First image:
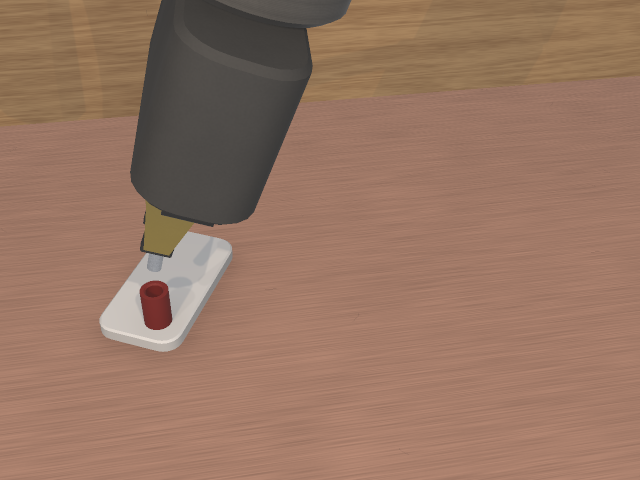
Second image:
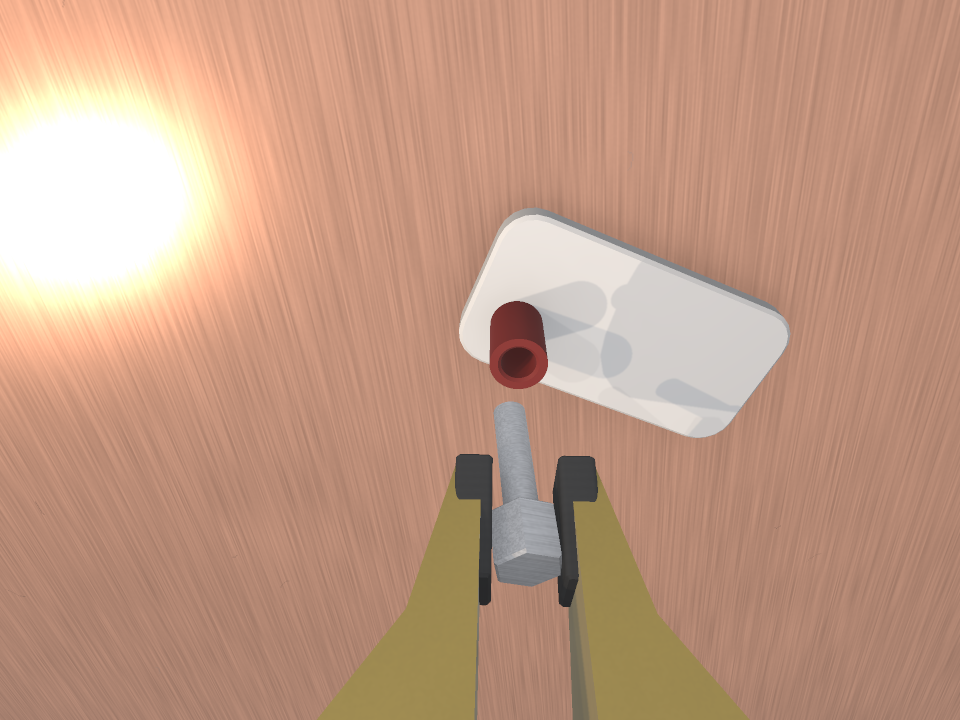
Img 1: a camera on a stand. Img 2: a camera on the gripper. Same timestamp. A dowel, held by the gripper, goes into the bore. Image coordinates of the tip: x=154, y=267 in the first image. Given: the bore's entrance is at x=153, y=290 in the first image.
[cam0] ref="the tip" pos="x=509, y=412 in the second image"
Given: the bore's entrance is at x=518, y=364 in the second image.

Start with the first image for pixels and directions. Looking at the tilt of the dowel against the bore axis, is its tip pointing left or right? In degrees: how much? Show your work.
Tip at x=154, y=267
10 mm back along its center line: x=157, y=248
If it were straight, that would be at x=151, y=249
The difference has a component of 5.9 px right
At about 2.43 px/mm, that's 5.9 / 2.43 = 2.4 mm
Its back end leans asin(2.4 / 10) = 14° that way, so its tip points left
Final answer: Left, 14°

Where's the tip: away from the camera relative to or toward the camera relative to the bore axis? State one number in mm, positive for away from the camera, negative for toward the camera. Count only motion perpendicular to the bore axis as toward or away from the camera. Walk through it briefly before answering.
The first image: tip at x=154, y=267, bore at x=153, y=290
The second image: tip at x=509, y=412, bore at x=518, y=364
Let g be the gap along the axis, d the offset away from the first image's camera, and s the offset to the right in the first image
s ≈ 1.4 mm
In the first image it looks 9.5 mm out along the axis: 0.74 g + 0.68 d = 9.5
In the second image it looks -2.4 mm across the axis (right is positive): 1.0 d + 0.08 s = -2.4
Solving: g = 15.1 mm, d = -2.5 mm
Final answer: -2.5

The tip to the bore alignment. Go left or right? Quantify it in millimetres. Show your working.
Tip at x=154, y=267, bore at x=153, y=290
Gap along the axis ≈ 15.3 mm
Pushed straight in, it lands at x=157, y=293
Its miss has a component of 3.3 px right
Scale that way ≈ 2.32 px/mm
Offset = 3.3 / 2.32 = 1.4 mm
Final answer: Left, 1.4 mm

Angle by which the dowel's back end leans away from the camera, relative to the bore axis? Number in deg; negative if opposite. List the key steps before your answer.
Tip at x=154, y=267
10 mm back along its center line: x=157, y=248
If it were straight, that would be at x=151, y=249
The difference has a component of 0.7 px away from the camera
At about 1.53 px/mm, that's 0.7 / 1.53 = 0.5 mm
Its back end leans asin(0.5 / 10) = 3° that way, so its tip points toward the camera
Final answer: +3

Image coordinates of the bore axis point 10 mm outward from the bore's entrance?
x=151, y=273

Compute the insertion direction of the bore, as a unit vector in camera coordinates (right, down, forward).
[-0.02, 0.77, 0.64]

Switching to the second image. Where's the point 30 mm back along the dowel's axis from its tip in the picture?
x=526, y=550

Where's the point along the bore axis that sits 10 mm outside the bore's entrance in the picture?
x=520, y=389

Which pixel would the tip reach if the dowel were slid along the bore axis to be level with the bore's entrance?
x=508, y=371

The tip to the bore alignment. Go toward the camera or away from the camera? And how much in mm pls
Toward, 1.7 mm

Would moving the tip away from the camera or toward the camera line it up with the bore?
Toward

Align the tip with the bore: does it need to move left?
No
